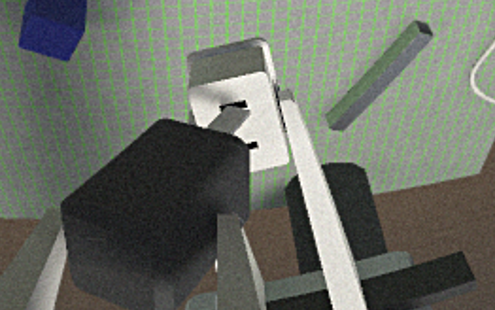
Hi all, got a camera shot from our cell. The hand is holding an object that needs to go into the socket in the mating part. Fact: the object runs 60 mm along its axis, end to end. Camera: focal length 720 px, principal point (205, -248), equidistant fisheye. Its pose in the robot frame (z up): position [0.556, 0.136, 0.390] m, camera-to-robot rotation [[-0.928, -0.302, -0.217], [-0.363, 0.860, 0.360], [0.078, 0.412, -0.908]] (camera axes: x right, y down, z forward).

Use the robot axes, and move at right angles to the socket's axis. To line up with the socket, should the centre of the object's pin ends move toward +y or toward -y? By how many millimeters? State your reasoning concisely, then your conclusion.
Move to the right ≈ -0.1 mm, along [-0.91, -0.41, 0.09]
Move further from the camera ≈ 0.2 mm, along [-0.32, 0.82, 0.47]
y: -0.1 × -0.41 + 0.2 × 0.82 = 0.2 mm
=> 0.2 mm +y

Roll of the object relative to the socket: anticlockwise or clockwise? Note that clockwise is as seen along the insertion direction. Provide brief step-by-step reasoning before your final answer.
Across its tip, its midline runs from (228, 127) to (251, 132)
Matched to the socket, that would run from (228, 129) to (250, 129)
So it's rolled about 15° clockwise
=> clockwise

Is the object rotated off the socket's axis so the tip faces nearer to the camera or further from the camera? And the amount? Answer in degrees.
5 degrees nearer

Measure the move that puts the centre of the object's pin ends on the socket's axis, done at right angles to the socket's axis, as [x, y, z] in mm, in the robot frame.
[0.1, 0.2, 0.1]

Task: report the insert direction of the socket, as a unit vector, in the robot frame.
[-0.26, 0.40, -0.88]

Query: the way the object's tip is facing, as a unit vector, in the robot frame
[-0.60, 0.11, -0.79]

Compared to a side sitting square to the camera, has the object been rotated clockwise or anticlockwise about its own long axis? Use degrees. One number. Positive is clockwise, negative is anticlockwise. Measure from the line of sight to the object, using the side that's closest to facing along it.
-33

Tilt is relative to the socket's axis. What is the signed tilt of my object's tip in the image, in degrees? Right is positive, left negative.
26°

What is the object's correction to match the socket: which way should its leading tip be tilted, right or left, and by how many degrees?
Left, 26 degrees
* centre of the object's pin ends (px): (239, 129)
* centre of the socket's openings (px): (239, 127)
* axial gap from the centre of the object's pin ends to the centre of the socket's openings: 2.0 mm
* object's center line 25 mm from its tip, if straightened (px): (241, 177)
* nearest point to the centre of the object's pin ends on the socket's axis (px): (239, 130)
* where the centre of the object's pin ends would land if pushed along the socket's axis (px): (239, 126)
